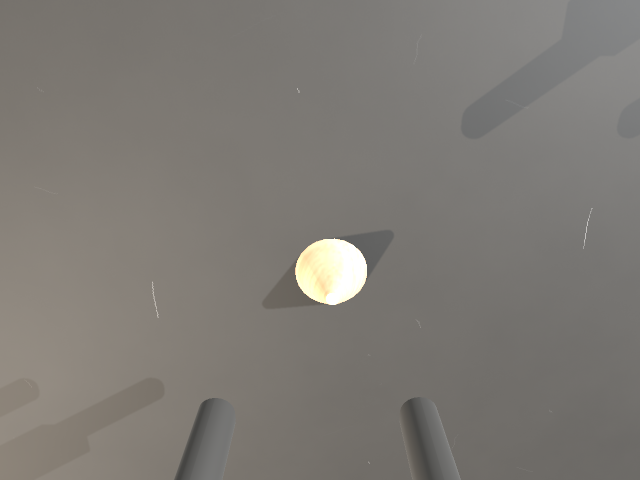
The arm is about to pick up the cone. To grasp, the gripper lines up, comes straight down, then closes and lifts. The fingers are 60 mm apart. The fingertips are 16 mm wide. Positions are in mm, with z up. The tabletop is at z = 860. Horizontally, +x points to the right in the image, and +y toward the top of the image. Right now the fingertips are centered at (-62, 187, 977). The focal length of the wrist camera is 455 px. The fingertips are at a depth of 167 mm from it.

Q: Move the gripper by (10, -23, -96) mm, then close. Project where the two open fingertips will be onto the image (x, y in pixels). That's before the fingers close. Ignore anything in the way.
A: (283, 325) and (386, 324)

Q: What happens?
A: The fingers miss it, and close on air.
